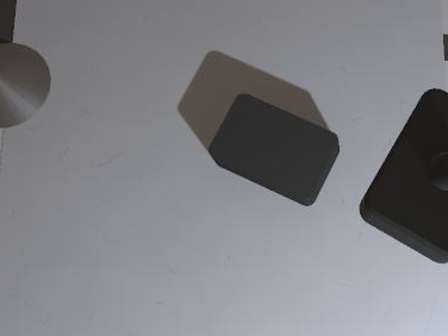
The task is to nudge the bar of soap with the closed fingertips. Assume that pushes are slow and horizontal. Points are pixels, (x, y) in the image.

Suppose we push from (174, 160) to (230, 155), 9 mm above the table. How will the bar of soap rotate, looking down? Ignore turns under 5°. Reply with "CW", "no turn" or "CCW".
no turn
